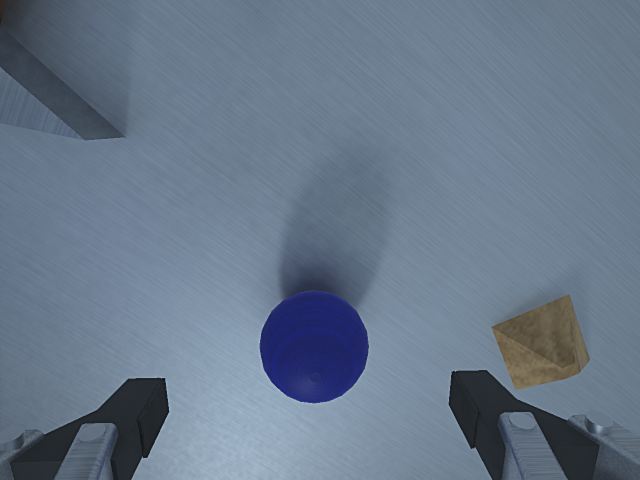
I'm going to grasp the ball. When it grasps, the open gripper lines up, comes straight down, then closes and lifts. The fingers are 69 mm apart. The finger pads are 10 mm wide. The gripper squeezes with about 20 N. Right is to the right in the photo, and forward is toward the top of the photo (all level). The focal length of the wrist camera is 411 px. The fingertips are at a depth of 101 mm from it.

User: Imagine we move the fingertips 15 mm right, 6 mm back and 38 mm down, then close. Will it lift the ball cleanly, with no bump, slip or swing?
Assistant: Yes.

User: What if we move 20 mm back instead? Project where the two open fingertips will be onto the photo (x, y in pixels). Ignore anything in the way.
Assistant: (175, 462) and (442, 454)

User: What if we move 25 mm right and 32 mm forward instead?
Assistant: (265, 270) and (569, 265)

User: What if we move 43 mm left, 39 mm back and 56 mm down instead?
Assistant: (112, 392) and (287, 388)
